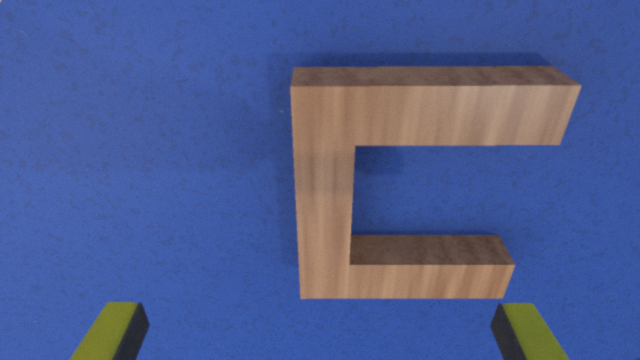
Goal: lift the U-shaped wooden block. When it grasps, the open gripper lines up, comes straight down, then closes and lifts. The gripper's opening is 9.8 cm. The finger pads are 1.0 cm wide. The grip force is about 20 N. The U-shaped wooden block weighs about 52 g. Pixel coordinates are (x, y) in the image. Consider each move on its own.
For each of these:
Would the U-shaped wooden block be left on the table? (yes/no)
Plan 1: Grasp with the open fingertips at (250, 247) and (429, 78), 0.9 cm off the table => yes
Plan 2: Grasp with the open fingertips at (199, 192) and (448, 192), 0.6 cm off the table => no
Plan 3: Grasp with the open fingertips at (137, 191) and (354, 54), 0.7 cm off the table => yes
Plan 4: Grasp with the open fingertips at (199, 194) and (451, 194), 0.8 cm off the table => no
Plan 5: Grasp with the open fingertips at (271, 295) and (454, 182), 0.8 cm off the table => no
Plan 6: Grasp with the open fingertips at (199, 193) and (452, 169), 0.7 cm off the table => no
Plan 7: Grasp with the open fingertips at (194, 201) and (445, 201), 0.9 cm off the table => no
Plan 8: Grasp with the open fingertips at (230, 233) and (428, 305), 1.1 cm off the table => yes
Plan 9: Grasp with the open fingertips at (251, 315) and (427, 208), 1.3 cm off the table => no
